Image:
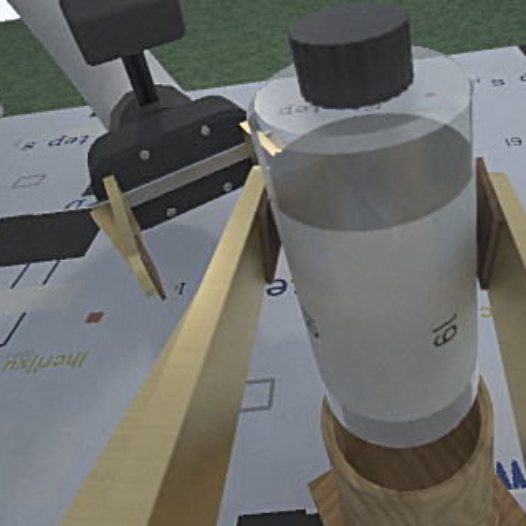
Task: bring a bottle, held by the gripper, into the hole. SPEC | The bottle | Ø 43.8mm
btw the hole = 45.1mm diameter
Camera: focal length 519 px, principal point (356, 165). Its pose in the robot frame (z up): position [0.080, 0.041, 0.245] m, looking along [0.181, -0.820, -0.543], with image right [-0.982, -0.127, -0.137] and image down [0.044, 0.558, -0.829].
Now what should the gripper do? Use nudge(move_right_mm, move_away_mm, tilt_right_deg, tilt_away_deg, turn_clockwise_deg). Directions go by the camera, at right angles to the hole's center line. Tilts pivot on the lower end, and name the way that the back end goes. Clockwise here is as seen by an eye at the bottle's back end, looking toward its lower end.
nudge(-0.1, -0.5, 0, 0, 0)
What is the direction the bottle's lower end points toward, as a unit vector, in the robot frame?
[0.00, 0.00, -1.00]
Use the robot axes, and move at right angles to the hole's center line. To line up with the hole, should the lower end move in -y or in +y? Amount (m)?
+y, 0.001 m
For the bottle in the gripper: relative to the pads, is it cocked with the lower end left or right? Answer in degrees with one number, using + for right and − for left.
9
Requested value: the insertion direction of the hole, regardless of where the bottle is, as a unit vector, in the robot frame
[0.00, 0.00, -1.00]
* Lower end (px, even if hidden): (400, 375)
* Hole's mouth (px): (405, 408)
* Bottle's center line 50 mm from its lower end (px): (381, 245)
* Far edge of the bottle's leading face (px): (392, 320)
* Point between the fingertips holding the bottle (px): (377, 188)
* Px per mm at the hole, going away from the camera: 3.1
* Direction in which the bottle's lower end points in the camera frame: [0.14, 0.83, 0.54]
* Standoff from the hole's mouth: 0.016 m
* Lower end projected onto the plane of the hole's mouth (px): (405, 406)
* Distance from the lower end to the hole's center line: 0.001 m
